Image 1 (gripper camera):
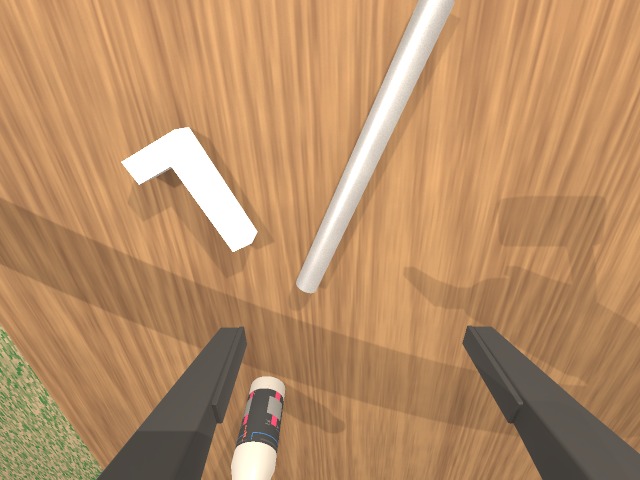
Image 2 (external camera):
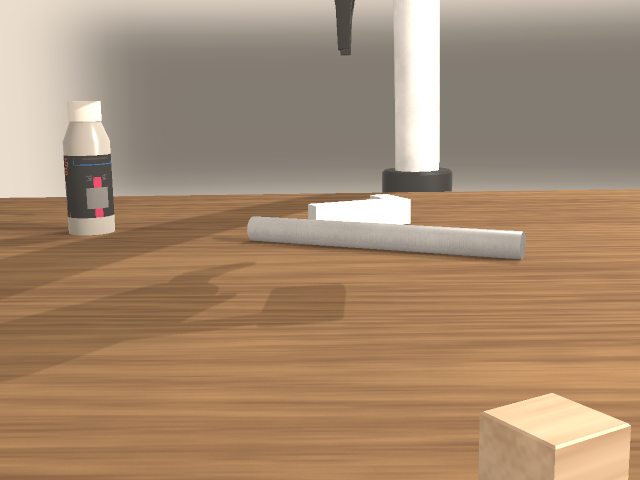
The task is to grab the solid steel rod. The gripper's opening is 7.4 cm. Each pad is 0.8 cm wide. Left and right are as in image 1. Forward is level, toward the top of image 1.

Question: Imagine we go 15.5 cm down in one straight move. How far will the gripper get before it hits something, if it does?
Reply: About 14.8 cm
